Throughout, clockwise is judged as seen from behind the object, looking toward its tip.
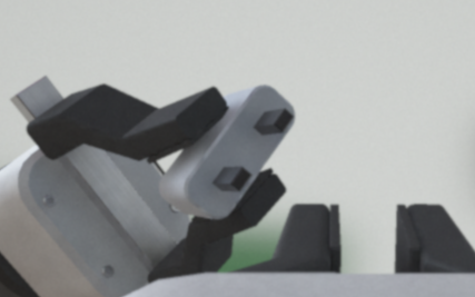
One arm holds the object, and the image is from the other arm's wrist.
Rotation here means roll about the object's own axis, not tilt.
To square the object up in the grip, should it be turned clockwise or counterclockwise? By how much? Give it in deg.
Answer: Counterclockwise, 15 degrees

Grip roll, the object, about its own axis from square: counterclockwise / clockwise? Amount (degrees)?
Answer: Clockwise, 15 degrees
